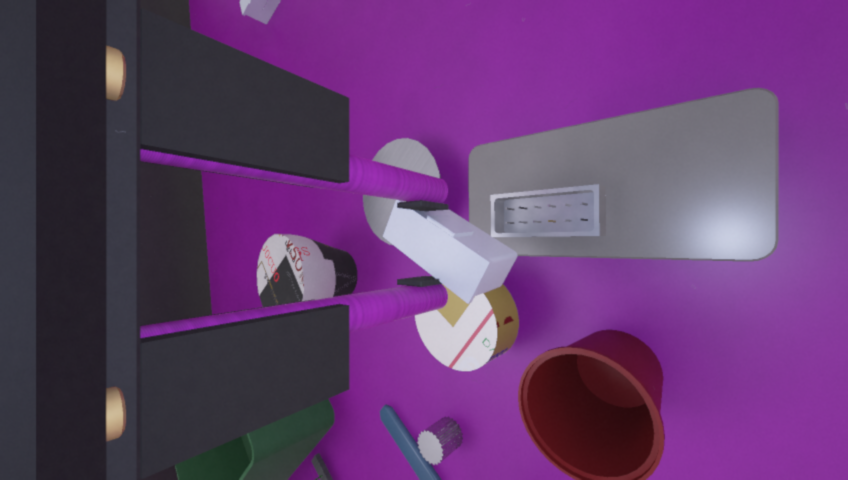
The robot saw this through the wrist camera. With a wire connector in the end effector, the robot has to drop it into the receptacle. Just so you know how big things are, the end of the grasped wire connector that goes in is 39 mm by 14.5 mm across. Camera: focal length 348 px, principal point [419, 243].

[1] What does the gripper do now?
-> Tilt the wire connector's back end 4 degrees toward the top of the picture, pivoting on its leading end. Turn it 31 degrees counterclockwise, as seen from its back end. Shift the wire connector 12.2 mm toward the top of the picture and 17.3 mm to the near side. Then guide it straight in.
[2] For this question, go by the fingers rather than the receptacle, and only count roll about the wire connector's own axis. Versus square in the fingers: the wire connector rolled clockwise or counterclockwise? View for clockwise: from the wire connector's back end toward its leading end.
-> Clockwise
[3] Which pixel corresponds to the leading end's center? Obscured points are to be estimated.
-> [466, 242]
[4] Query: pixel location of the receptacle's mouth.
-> [539, 213]
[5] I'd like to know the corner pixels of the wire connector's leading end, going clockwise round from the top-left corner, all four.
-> [436, 201], [519, 253], [500, 288], [423, 233]
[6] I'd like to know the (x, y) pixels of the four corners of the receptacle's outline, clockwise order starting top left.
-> [494, 198], [594, 189], [594, 231], [494, 233]
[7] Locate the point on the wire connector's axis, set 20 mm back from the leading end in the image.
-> [434, 247]
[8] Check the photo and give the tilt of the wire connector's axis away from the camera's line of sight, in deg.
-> 32 degrees
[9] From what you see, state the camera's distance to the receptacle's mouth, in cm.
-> 14.5 cm
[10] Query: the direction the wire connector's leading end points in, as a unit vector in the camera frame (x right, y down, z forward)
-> [0.63, -0.08, 0.77]
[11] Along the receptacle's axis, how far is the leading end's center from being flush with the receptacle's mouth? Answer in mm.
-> 24.9 mm
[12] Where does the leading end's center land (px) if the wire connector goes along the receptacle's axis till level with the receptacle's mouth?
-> [498, 241]
